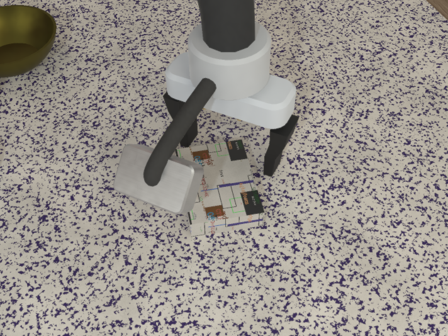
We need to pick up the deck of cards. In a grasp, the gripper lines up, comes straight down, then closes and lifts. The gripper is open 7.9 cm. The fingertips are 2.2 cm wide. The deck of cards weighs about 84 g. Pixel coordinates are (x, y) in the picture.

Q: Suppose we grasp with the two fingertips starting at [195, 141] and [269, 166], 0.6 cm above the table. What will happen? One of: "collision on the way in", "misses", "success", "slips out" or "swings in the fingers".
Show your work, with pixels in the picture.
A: Way in: clear.
The fingers overlap it by 1.2 cm from their tips.
They meet a corner or a slope.
That's too steep for friction to hold.
Answer: slips out
